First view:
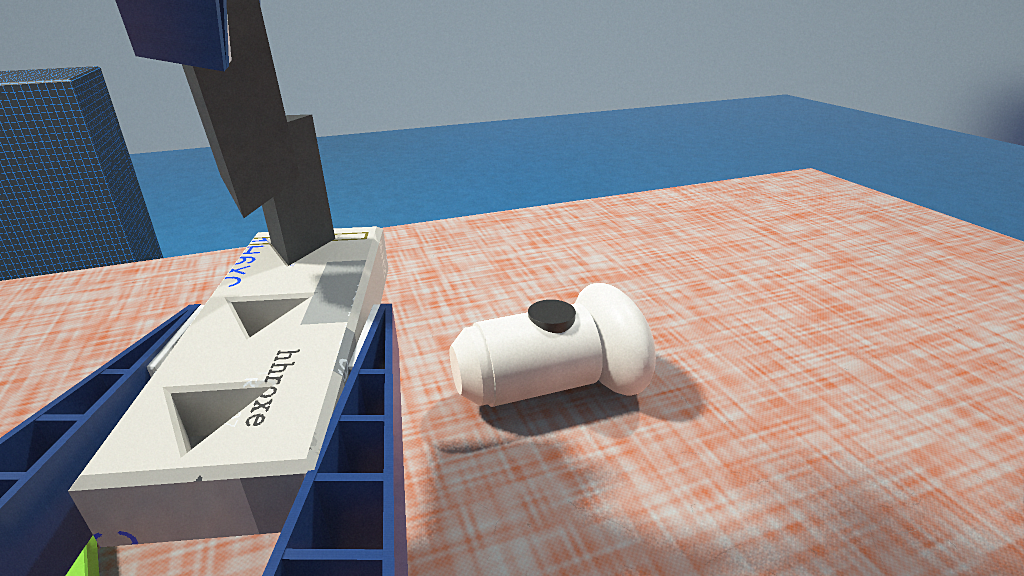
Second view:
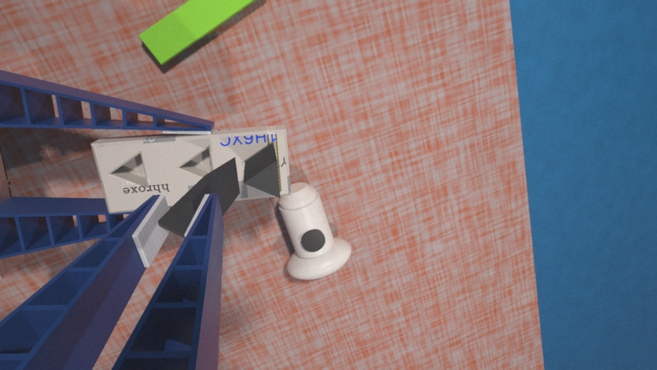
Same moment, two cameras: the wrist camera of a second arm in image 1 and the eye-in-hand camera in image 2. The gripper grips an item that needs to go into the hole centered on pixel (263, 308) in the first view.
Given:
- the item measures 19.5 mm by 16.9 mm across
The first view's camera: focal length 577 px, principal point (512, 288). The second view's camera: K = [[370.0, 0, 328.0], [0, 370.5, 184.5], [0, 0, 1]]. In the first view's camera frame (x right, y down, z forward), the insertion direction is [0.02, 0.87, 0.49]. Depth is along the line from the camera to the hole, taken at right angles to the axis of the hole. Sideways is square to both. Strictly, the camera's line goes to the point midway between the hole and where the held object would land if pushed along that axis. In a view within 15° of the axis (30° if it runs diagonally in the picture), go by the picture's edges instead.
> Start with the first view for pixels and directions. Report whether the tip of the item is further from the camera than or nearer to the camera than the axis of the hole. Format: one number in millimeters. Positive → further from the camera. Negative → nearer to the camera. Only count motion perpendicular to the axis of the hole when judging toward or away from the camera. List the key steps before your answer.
The first view: tip at (255, 189), hole at (263, 308)
The second view: tip at (226, 175), hole at (200, 166)
Let g be the gap along the axis, d the offset away from the first view's camera, and s the offset to the right in the first view
s ≈ 4.9 mm
In the first view it looks 29.0 mm out along the axis: 0.88 g + 0.47 d - 0.01 s = 29.0
In the second view it looks -1.2 mm out along the axis: 0.31 g - 0.76 d + 0.57 s = -1.2
Solving: g = 24.8 mm, d = 15.4 mm
Answer: +15.4

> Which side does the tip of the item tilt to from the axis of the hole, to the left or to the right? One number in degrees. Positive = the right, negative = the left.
+3

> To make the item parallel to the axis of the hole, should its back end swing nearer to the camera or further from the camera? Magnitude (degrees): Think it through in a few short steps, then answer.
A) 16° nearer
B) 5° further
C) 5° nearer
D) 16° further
If it were straight, the item would be seen about 72° from end-on
It's seen about 56° from end-on
Its back end leans 72 - 56 = 16° nearer to the camera, so its tip points further from the camera
Answer: D

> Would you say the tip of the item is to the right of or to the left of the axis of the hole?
right
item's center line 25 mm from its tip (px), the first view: (226, 95)
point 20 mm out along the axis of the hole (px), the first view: (243, 233)
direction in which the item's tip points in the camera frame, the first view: [-0.07, 0.70, 0.71]
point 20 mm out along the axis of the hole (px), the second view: (195, 177)
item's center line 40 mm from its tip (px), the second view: (193, 212)
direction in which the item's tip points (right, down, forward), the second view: [0.09, -0.40, 0.91]
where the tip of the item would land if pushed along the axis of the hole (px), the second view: (229, 162)
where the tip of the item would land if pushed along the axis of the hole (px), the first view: (277, 277)

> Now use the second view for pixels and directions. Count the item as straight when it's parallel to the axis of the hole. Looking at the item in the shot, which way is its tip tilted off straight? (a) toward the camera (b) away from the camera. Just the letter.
a

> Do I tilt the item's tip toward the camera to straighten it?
No.
